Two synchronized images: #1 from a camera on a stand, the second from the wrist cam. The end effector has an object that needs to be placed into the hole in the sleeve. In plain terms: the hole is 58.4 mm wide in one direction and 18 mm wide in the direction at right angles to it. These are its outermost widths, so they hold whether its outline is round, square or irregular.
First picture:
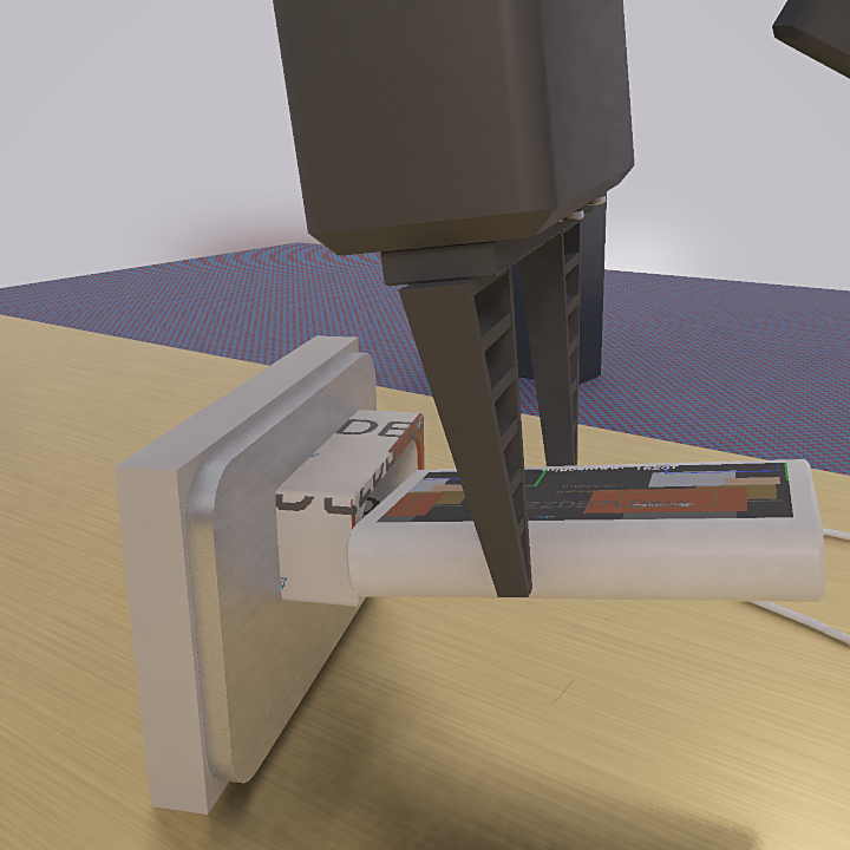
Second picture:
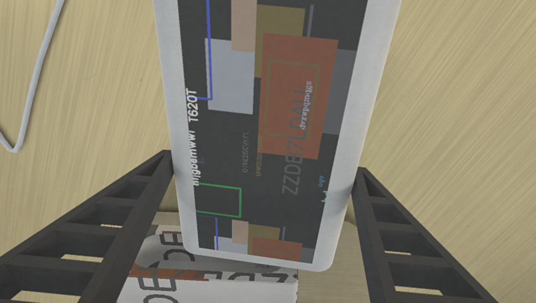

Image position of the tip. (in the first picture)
(388, 528)
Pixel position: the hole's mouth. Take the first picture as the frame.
(394, 500)
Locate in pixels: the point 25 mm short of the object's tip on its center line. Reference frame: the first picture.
(490, 527)
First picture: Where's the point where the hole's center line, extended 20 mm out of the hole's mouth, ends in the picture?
(471, 505)
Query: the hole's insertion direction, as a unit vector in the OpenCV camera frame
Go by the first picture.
[-0.97, -0.05, 0.22]
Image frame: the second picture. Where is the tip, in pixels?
(257, 246)
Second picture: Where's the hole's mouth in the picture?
(209, 250)
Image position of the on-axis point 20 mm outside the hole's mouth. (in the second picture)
(205, 209)
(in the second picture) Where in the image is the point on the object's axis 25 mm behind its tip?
(260, 198)
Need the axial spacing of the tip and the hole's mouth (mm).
3.4
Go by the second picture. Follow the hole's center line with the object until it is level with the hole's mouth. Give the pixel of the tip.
(257, 253)
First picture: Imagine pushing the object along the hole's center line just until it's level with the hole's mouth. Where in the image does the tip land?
(374, 527)
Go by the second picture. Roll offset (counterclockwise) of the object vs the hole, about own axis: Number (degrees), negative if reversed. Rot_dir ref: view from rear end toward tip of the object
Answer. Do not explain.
-4
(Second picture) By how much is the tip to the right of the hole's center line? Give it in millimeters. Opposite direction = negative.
+18.4
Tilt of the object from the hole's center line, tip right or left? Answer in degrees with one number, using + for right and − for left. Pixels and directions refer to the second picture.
-2
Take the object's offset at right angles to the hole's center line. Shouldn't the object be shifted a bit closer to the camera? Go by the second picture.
No
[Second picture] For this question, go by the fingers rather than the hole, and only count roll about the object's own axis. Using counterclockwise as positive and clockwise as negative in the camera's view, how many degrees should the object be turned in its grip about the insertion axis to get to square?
+3°
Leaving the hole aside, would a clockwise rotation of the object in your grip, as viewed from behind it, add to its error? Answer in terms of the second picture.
Yes
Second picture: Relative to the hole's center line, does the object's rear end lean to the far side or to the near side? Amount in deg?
7° to the near side
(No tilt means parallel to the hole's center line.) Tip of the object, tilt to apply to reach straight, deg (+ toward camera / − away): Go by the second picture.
7°
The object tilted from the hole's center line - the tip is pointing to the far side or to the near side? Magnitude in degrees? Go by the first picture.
6° to the far side
